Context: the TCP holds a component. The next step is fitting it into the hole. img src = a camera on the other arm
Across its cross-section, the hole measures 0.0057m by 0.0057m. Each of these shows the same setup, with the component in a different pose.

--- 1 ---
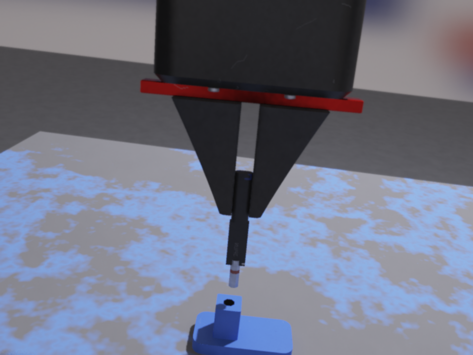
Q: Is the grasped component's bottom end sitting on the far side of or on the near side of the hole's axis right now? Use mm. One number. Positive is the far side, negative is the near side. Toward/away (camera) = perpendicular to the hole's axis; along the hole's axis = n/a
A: 0.2
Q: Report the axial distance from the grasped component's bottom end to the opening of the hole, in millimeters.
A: 10.8 mm

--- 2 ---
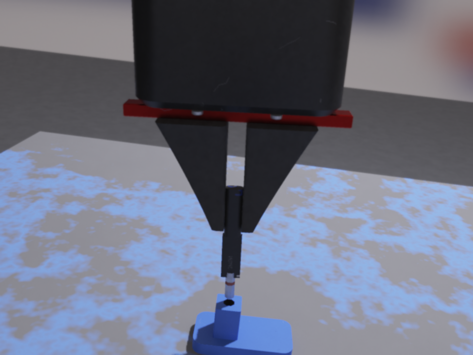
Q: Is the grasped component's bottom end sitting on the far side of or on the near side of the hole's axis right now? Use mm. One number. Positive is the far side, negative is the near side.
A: 0.3
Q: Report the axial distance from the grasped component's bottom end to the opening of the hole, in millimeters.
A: 3.9 mm

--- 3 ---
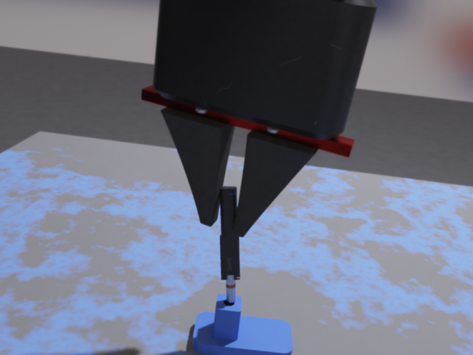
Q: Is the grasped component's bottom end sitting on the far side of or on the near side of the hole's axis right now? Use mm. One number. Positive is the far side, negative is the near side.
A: 0.6
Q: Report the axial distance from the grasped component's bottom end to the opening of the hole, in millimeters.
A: 1.2 mm

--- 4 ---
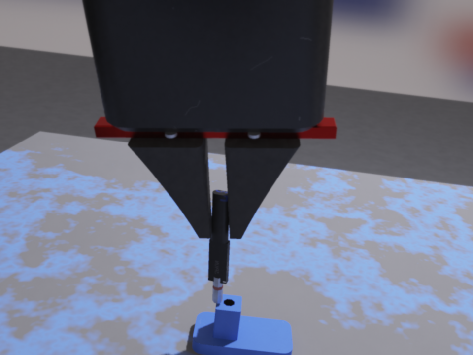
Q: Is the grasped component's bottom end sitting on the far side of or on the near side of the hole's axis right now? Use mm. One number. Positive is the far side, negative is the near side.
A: -1.6
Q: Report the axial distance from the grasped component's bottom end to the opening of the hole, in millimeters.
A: 1.6 mm

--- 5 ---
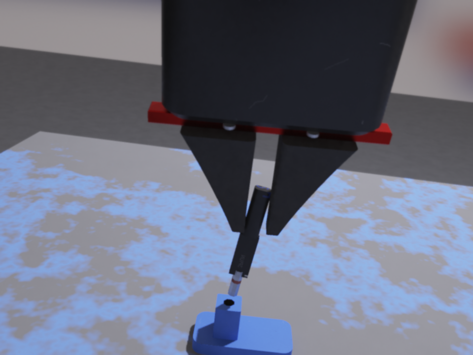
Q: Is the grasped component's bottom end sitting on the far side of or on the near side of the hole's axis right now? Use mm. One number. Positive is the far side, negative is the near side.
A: -0.9
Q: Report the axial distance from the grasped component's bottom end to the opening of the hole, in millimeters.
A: 6.4 mm

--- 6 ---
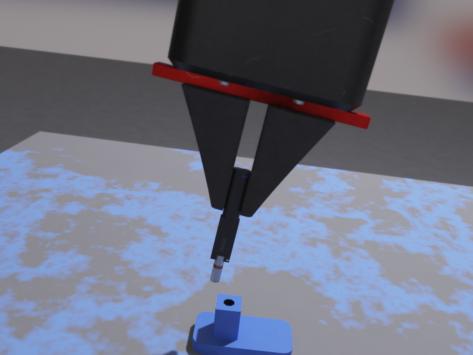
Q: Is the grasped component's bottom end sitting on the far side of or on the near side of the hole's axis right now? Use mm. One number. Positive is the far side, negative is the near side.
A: 0.9
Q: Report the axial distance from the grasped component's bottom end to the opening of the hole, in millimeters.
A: 12.4 mm

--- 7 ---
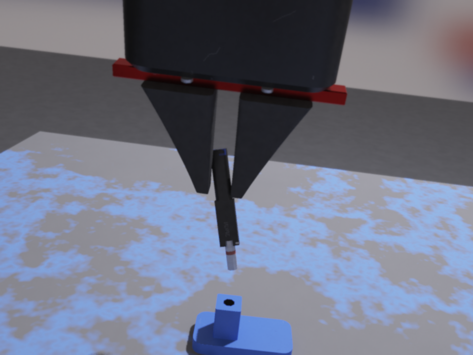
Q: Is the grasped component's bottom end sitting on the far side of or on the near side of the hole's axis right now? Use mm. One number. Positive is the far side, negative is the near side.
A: 0.0
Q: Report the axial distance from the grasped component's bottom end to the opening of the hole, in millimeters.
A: 21.0 mm

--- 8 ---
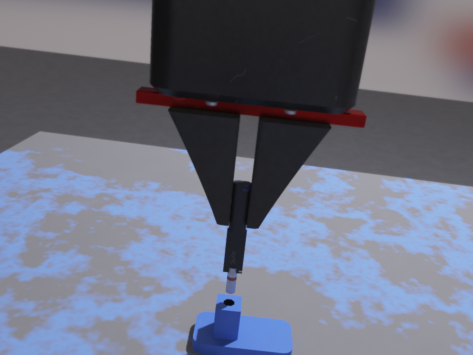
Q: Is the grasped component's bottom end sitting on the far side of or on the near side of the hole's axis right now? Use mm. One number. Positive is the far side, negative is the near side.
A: 0.0
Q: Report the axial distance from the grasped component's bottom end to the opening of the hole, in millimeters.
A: 7.2 mm
